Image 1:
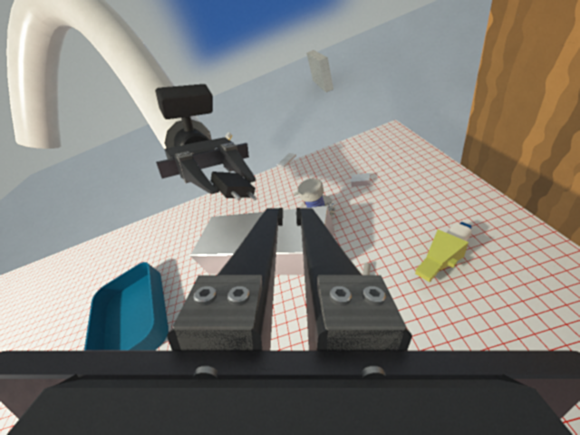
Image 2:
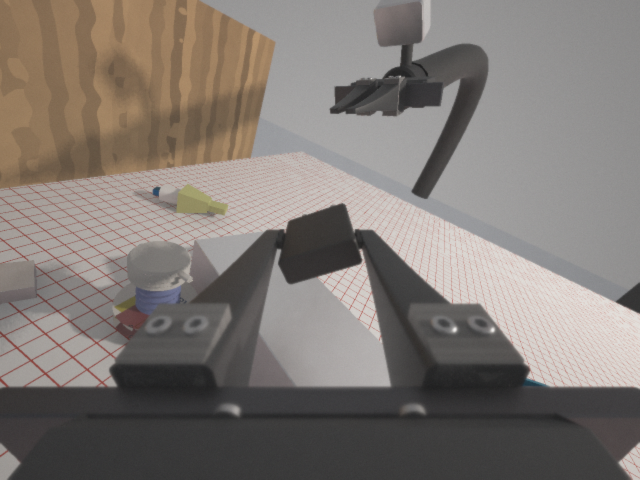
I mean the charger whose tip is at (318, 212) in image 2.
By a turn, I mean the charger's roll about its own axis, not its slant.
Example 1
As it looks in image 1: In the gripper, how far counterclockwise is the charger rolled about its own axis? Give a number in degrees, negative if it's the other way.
-19
